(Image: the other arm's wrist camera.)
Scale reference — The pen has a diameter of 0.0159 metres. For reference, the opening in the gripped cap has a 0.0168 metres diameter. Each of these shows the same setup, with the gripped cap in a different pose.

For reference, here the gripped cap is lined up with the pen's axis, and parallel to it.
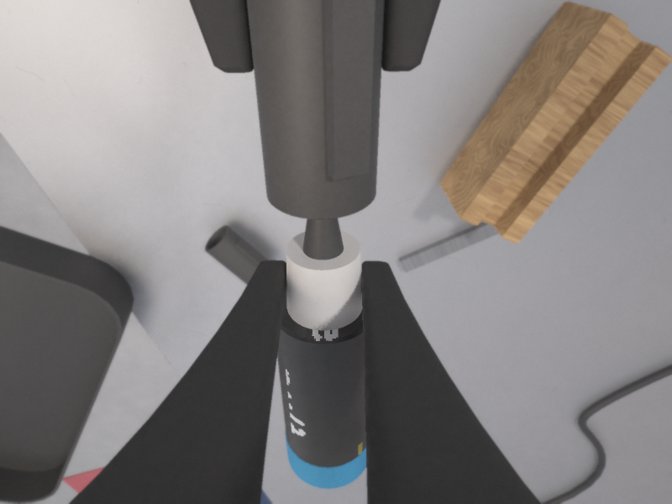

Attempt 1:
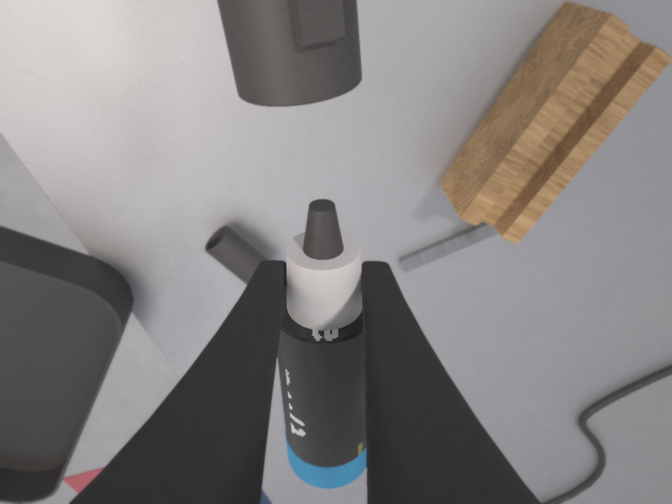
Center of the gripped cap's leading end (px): [300, 85]

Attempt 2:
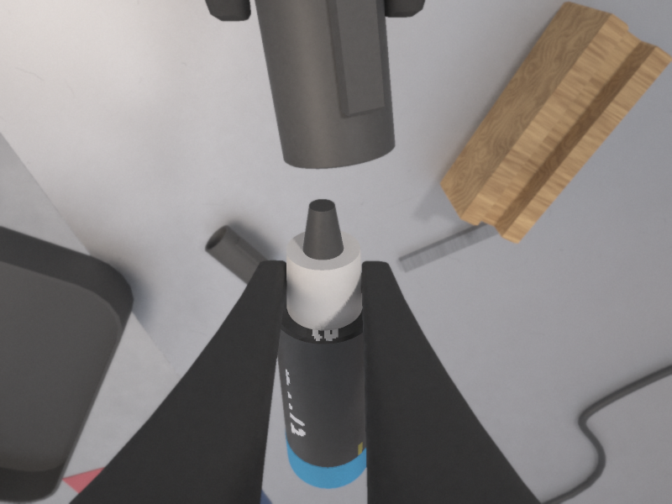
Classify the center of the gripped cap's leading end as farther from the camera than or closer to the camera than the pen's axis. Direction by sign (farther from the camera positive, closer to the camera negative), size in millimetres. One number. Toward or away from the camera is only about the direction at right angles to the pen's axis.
1.8
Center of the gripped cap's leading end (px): [339, 152]

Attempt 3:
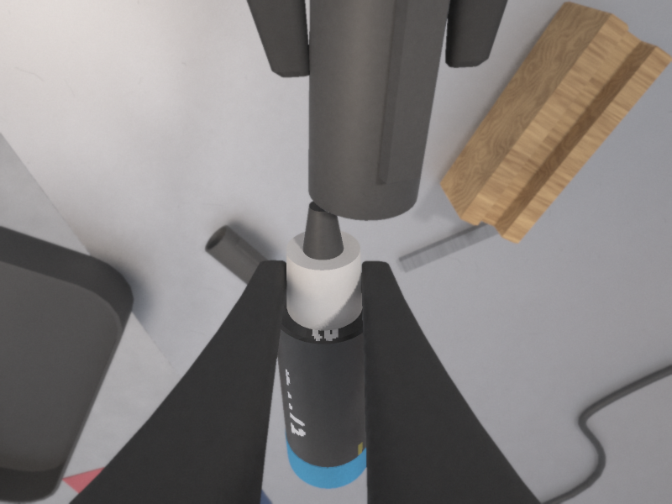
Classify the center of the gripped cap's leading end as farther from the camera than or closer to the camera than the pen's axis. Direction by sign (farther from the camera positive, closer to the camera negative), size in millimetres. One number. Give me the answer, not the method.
0.2
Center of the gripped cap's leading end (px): [362, 191]

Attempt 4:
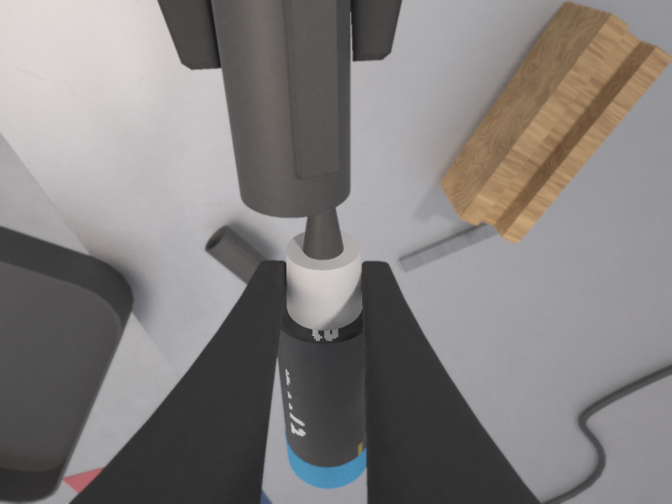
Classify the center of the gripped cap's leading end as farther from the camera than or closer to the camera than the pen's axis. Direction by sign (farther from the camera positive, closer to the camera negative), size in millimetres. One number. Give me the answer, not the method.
-0.1
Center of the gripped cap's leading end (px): [295, 190]

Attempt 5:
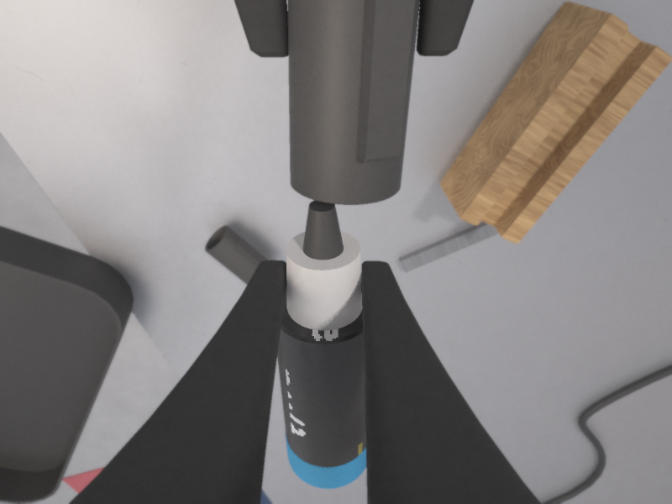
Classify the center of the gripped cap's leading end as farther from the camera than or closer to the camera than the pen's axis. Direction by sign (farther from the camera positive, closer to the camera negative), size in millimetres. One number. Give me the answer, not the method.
0.1
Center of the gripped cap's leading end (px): [345, 183]

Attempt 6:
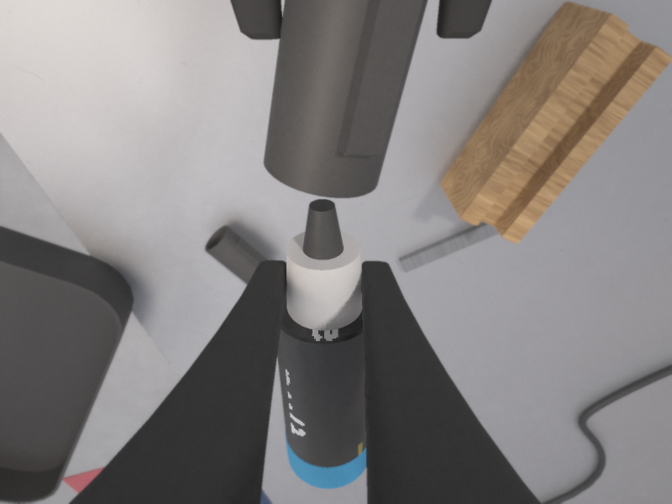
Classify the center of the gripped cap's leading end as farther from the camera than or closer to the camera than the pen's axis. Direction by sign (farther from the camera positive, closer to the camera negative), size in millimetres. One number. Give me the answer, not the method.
-2.4
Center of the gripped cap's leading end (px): [321, 171]

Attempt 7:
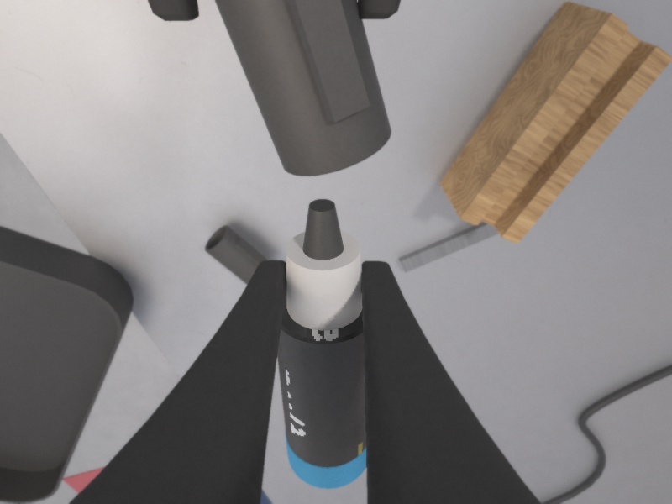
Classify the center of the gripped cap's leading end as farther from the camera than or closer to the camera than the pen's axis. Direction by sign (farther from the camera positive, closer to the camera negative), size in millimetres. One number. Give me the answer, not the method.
1.3
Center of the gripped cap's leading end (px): [336, 148]
